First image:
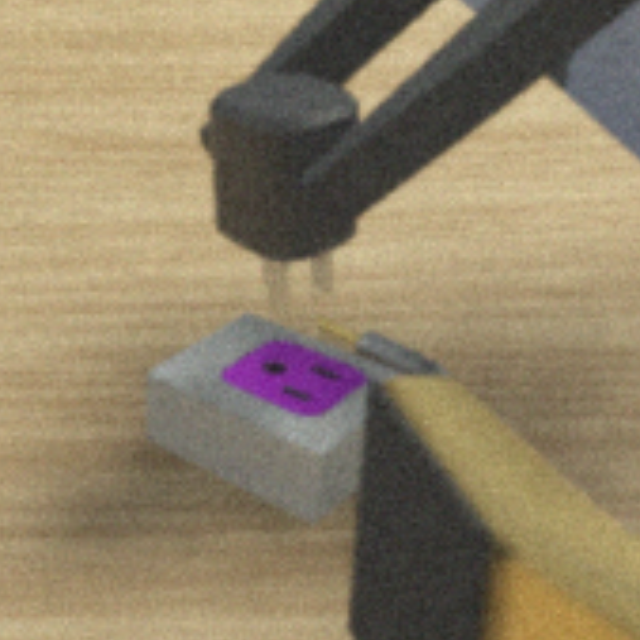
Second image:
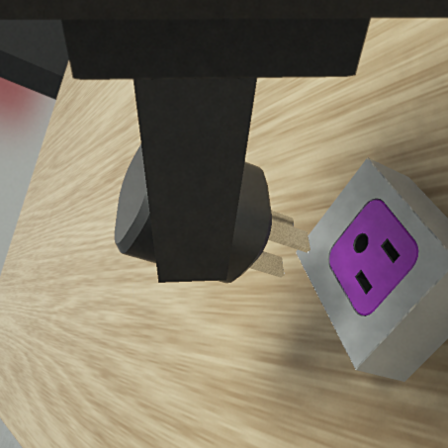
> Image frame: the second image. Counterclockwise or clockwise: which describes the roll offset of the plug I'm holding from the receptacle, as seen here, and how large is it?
Clockwise, 15°.

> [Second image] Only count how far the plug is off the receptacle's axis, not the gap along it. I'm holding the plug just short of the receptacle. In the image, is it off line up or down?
down

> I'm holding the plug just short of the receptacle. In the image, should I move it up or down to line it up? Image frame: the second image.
up

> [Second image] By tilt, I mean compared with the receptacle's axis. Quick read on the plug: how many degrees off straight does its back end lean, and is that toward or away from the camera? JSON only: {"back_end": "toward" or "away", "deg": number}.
{"back_end": "away", "deg": 5}

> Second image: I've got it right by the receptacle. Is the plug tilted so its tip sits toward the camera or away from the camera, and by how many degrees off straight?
Tip toward the camera, 5°

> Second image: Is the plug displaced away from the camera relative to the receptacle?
Yes

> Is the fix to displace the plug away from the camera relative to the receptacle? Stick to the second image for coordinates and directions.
No

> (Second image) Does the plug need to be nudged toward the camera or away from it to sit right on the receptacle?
Toward it
